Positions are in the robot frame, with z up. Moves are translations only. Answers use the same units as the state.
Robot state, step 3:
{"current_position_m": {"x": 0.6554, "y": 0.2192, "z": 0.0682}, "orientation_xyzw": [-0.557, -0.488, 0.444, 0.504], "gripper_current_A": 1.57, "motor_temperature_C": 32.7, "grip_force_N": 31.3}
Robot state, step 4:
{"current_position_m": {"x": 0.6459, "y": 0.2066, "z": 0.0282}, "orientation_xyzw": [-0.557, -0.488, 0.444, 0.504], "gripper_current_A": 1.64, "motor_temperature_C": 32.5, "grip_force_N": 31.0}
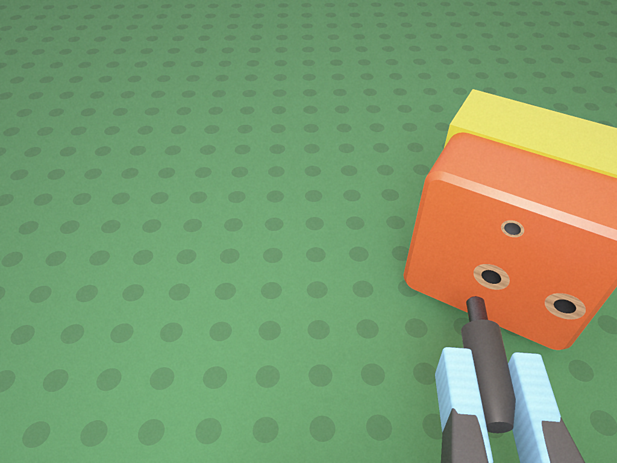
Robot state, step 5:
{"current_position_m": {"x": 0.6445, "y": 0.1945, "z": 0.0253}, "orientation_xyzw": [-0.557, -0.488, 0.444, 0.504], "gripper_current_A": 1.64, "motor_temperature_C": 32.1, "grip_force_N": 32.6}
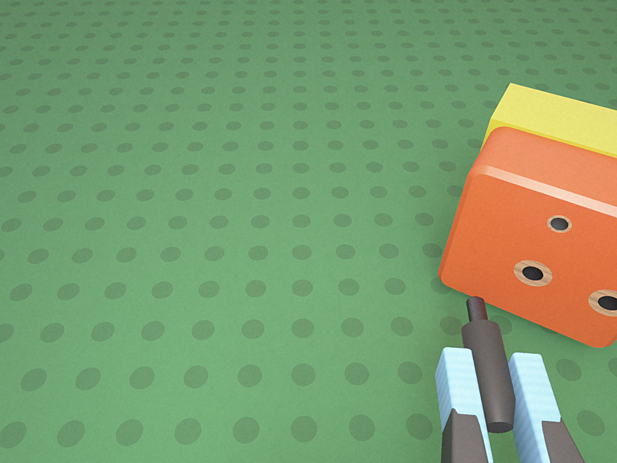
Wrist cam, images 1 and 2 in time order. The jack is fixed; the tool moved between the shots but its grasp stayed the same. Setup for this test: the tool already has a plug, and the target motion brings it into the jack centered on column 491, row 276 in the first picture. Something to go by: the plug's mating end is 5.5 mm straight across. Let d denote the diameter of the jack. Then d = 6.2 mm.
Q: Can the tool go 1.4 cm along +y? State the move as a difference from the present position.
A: {"x": 0.0000, "y": 0.0140, "z": 0.0000}
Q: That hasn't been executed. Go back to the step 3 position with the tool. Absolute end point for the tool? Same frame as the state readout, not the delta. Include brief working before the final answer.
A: Now at {"x": 0.6445, "y": 0.1945, "z": 0.0253}
Move by {"x": 0.0109, "y": 0.0247, "z": 0.0429}
x: 0.6445 + 0.0109 = 0.6554
y: 0.1945 + 0.0247 = 0.2192
z: 0.0253 + 0.0429 = 0.0682
Answer: {"x": 0.6554, "y": 0.2192, "z": 0.0682}
